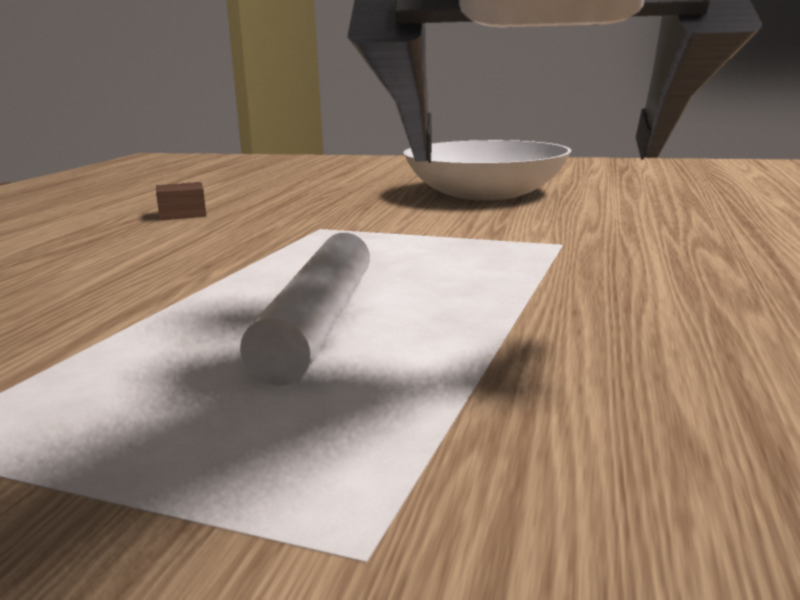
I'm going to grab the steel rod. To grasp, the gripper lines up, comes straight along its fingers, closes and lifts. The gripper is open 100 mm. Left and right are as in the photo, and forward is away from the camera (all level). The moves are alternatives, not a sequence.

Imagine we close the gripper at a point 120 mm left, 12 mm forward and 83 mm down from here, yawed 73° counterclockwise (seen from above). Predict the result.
A finger hits the steel rod on the way in.

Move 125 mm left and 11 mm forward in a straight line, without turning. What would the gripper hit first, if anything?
Nothing

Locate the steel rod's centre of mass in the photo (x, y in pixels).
[316, 295]

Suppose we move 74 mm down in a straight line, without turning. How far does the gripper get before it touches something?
All the way

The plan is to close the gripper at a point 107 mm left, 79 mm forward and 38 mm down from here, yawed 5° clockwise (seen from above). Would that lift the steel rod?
No.

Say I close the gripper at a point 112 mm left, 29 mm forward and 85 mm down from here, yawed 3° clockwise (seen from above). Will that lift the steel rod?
Yes
